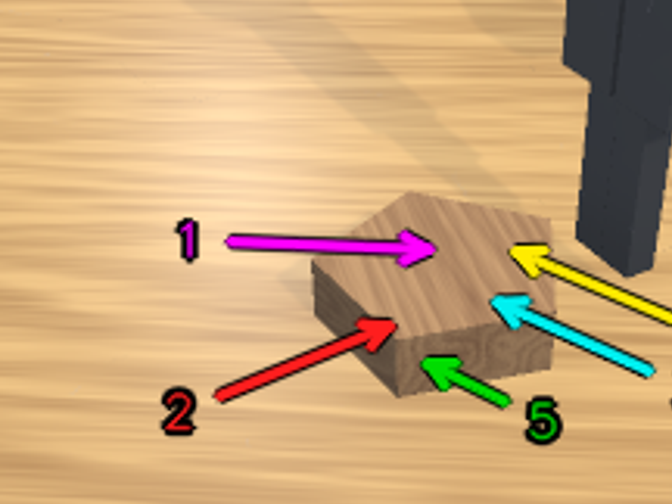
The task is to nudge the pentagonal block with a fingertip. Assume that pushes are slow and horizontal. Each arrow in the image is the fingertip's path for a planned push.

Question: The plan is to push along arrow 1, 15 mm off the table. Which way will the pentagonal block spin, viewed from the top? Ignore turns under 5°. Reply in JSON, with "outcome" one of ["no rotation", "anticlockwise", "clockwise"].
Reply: {"outcome": "clockwise"}

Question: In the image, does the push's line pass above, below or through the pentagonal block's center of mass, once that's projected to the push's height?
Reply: Above it

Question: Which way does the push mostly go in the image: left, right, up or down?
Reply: right

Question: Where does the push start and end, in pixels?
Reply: From [231, 241] to [428, 249]
